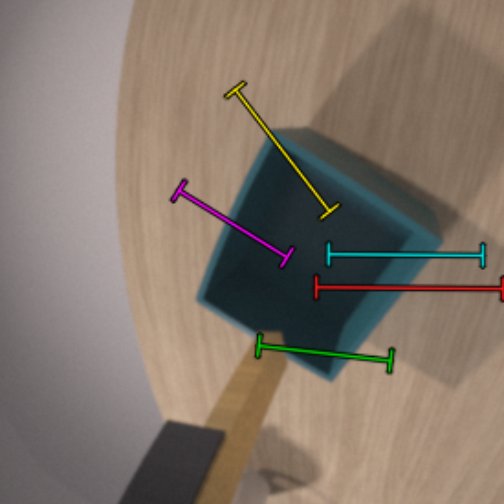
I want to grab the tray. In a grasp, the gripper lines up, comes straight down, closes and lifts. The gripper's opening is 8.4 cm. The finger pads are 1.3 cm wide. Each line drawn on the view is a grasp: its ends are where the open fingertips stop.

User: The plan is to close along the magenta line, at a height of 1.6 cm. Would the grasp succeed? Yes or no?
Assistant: Yes
